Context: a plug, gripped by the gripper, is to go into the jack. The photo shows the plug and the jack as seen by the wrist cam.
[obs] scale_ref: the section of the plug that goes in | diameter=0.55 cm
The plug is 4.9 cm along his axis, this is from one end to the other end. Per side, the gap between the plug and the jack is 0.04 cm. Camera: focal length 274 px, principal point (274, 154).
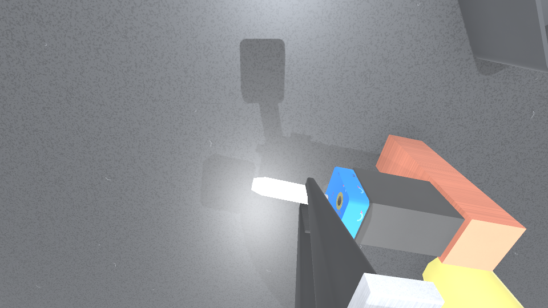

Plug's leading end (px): (327, 199)
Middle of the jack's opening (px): (339, 200)
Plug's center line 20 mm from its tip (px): (297, 192)
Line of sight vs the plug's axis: 71 degrees
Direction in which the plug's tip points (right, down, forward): [0.97, 0.21, 0.11]
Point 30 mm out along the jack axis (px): (293, 192)
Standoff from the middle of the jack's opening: 7.1 mm
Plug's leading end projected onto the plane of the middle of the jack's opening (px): (338, 200)
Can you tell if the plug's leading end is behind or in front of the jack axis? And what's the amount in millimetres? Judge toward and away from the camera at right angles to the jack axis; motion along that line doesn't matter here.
Behind, 2.6 mm
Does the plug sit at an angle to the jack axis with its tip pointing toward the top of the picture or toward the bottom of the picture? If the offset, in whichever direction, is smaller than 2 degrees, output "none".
none
